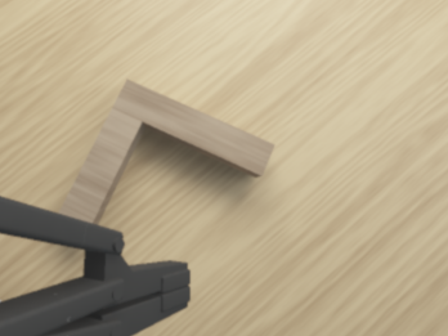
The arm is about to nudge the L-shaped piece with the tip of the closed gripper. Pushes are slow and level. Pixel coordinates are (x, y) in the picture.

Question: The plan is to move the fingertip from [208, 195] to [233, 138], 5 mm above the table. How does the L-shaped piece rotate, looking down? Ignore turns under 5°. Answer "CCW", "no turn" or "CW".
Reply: CCW
